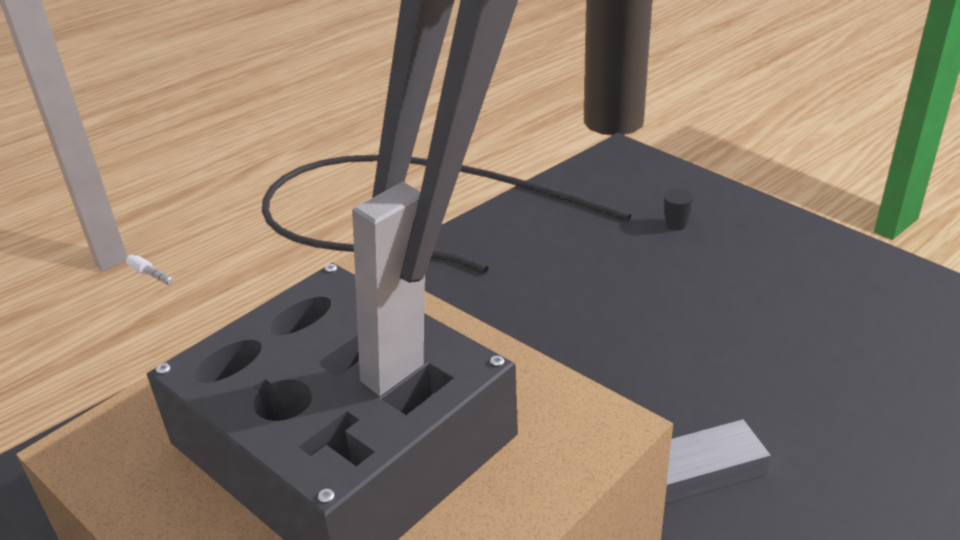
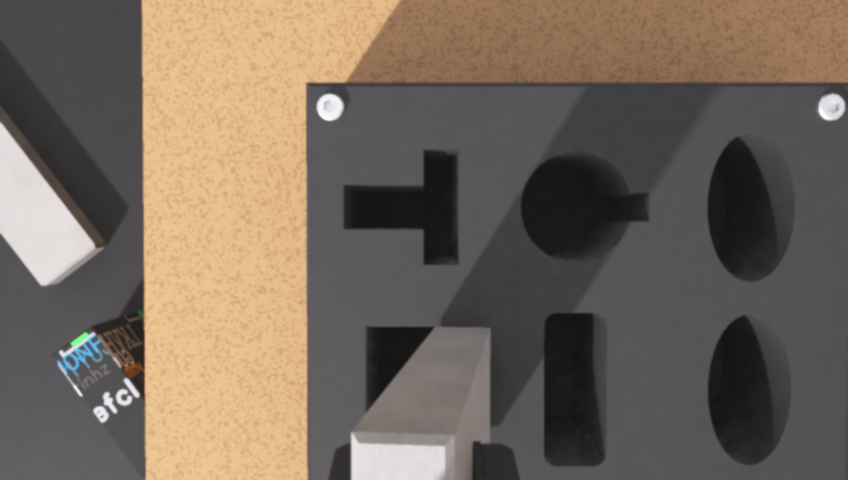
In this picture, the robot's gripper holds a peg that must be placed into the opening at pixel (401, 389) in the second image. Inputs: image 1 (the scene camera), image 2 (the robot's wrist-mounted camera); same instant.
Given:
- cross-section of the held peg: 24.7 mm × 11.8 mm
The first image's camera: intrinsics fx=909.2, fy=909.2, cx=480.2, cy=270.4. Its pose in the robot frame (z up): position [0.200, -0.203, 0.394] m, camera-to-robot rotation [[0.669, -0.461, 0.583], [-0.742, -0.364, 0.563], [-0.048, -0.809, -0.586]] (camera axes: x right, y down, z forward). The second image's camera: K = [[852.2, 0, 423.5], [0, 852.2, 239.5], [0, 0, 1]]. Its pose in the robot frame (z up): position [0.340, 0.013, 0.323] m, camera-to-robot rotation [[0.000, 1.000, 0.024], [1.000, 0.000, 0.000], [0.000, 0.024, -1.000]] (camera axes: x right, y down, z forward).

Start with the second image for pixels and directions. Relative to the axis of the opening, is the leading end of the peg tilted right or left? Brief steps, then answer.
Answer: Leading end at (462, 383)
50 mm back along its center line: (438, 448)
If it were straight, that would be at (477, 444)
The difference has a component of 39.0 px left
At about 6.34 px/mm, that's 39.0 / 6.34 = 6.2 mm
Its back end leans asin(6.2 / 50) = 7° that way, so its leading end points right
Final answer: right
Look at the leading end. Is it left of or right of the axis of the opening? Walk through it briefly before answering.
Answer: Leading end at (462, 383), opening at (401, 389)
Gap along the axis ≈ 0.9 mm
Pushed straight in, it lands at (462, 382)
Its miss has a component of 61.6 px right
Scale that way ≈ 4.6 px/mm
Offset = 61.6 / 4.6 = 13.4 mm
Final answer: right
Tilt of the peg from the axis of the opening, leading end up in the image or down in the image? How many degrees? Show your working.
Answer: Leading end at (462, 383)
50 mm back along its center line: (438, 448)
If it were straight, that would be at (477, 444)
The difference has a component of 4.0 px down in the image
At about 6.3 px/mm, that's 4.0 / 6.3 = 0.6 mm
Its back end leans asin(0.6 / 50) = 1° that way, so its leading end points up in the image
Final answer: up, 1 degree
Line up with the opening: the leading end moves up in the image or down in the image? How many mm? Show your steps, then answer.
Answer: Leading end at (462, 383), opening at (401, 389)
Gap along the axis ≈ 0.9 mm
Pushed straight in, it lands at (462, 382)
Its miss has a component of 7.0 px up in the image
Scale that way ≈ 4.58 px/mm
Offset = 7.0 / 4.58 = 1.5 mm
Final answer: down, 1.5 mm
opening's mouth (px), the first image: (417, 388)
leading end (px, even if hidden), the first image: (392, 374)
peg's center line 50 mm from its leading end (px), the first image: (390, 283)
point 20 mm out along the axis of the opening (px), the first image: (413, 350)
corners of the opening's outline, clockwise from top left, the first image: (380, 398), (428, 362), (453, 377), (405, 414)
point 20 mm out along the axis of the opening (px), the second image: (398, 410)
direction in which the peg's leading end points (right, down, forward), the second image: [0.12, -0.04, 0.99]
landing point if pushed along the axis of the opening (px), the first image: (392, 375)
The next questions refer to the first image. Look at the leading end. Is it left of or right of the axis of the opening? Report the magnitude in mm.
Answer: left, 9.6 mm
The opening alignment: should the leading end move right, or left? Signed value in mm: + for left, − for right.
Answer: -9.6
